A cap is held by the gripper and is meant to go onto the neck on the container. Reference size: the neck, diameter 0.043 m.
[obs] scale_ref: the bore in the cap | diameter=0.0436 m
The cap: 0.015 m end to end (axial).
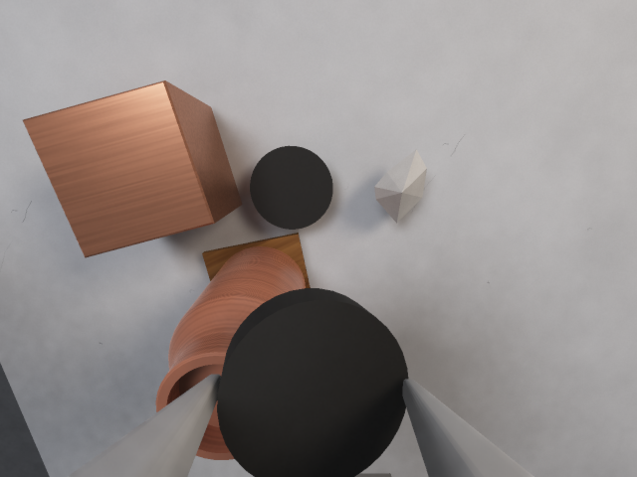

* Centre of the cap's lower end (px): [308, 369]
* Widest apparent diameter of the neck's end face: 124 px
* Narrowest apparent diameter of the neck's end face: 103 px
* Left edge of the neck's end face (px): [157, 401]
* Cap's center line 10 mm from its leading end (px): [314, 386]
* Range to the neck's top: 12.8 cm
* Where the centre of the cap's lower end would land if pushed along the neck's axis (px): [308, 349]
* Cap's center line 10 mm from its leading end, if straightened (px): [308, 393]
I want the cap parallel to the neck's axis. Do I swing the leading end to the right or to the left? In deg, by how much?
7 degrees right
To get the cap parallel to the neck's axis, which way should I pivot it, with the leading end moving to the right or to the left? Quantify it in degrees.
7 degrees right
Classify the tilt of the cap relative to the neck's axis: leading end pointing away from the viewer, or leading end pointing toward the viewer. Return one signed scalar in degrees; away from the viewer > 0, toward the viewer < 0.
12
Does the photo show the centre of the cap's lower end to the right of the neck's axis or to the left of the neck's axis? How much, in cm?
2.48 cm right
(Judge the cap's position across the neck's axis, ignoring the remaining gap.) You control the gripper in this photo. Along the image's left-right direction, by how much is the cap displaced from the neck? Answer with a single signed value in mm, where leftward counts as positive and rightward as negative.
-24.8 mm
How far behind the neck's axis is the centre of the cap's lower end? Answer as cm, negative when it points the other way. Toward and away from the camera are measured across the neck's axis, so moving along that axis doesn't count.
-2.75
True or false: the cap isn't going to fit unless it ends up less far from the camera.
False
